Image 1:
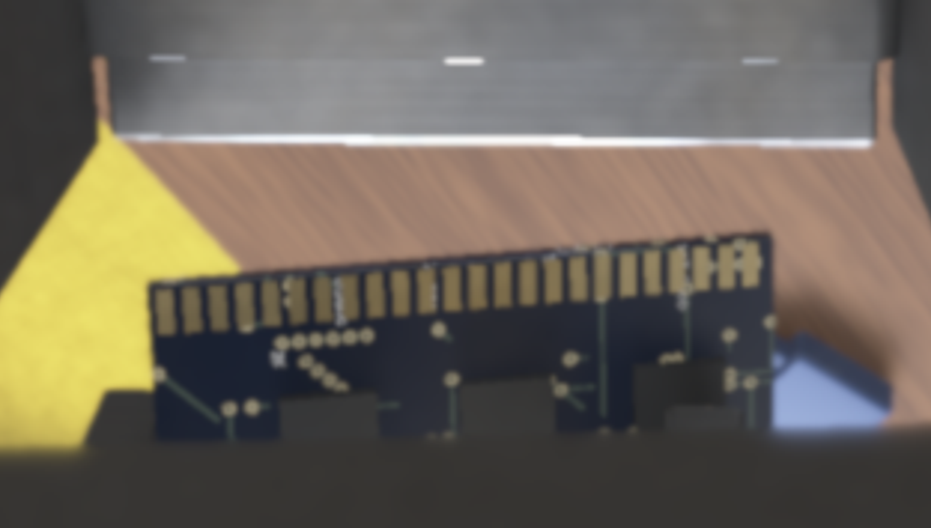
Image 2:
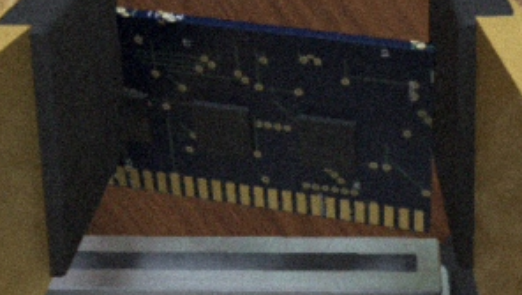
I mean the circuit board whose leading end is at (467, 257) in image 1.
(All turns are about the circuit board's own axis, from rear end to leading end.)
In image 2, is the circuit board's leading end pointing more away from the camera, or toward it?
Away
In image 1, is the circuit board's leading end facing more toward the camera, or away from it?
Toward
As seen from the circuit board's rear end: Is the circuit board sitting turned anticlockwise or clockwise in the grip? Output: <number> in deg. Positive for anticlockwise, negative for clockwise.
-13.6
